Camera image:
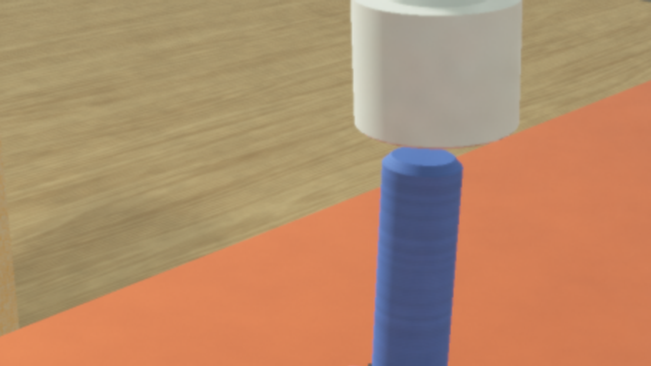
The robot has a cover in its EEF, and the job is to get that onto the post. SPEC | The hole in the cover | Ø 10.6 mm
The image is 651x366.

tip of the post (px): (423, 155)
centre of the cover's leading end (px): (437, 123)
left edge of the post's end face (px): (391, 153)
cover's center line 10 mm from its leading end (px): (436, 35)
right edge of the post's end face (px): (455, 158)
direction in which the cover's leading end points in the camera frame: [-0.02, 0.88, 0.47]
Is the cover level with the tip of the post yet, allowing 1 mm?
no
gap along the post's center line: 6 mm
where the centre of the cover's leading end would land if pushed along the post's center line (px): (433, 175)
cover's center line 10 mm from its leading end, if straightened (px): (443, 35)
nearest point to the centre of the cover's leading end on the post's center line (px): (426, 105)
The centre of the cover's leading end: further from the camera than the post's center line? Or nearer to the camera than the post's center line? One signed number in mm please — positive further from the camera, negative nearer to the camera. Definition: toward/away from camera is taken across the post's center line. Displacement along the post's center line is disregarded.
-7
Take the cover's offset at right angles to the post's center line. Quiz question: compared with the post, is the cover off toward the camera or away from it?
Toward it
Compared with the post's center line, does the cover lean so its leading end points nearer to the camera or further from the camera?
further
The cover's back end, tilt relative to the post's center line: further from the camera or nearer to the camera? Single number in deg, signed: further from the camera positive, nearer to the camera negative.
-2
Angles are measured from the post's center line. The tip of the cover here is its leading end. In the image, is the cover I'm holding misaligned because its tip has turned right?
Yes
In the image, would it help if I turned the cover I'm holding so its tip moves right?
No
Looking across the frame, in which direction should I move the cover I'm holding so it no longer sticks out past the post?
To the left.
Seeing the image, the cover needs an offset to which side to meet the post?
The left
